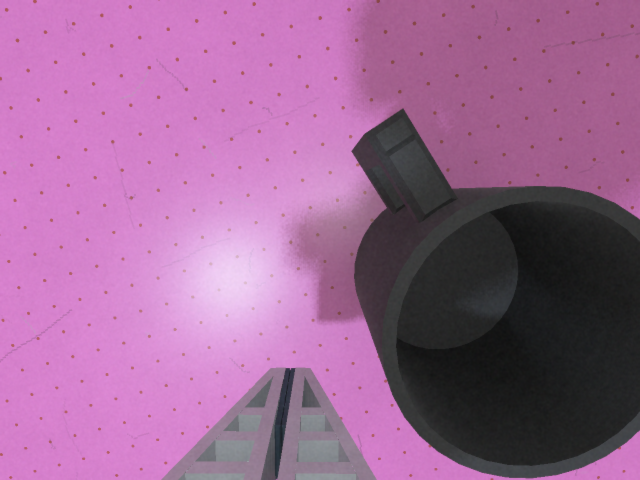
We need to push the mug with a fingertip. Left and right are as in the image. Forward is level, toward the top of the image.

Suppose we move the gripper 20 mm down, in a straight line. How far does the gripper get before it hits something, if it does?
All the way

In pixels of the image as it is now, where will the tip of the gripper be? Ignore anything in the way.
(295, 360)

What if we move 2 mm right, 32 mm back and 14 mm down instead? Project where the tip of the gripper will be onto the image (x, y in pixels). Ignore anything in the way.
(300, 450)
